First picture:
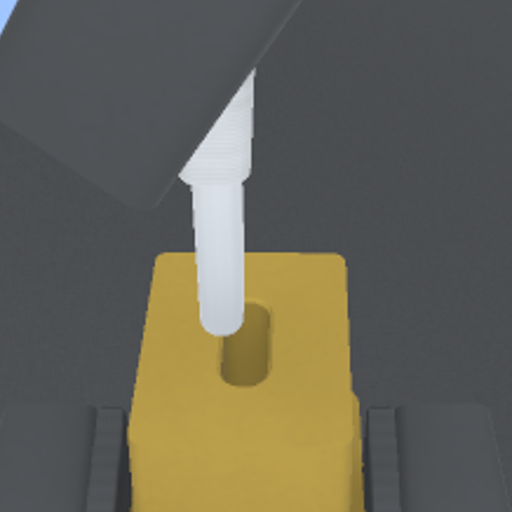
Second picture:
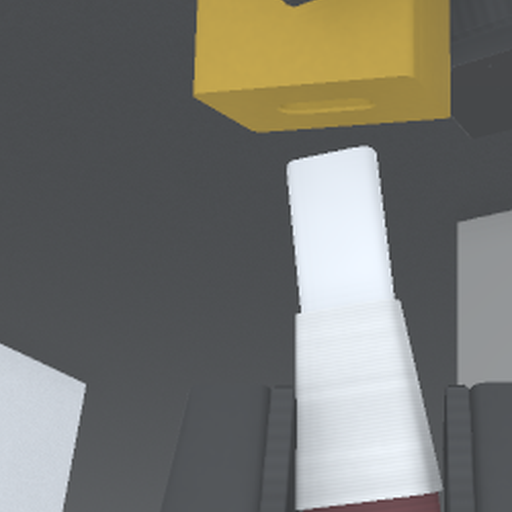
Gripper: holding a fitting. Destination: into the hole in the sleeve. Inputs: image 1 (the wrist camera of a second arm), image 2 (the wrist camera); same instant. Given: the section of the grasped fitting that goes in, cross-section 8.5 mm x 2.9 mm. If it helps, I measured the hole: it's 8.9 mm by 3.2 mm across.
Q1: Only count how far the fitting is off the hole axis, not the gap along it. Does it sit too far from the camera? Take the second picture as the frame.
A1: Yes.

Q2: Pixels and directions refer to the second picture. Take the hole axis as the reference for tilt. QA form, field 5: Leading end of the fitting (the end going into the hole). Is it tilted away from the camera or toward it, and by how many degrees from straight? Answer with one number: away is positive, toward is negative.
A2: 2°

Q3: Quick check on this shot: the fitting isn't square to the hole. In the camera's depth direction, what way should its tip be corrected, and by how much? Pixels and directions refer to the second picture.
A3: Toward the camera, 2°

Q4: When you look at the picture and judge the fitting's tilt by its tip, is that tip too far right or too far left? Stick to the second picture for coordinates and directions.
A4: The tip is too far left.

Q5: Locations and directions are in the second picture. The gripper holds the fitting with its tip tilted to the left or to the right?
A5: The tip is tilted to the left.

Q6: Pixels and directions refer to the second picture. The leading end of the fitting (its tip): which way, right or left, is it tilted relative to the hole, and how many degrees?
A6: Left, 7°
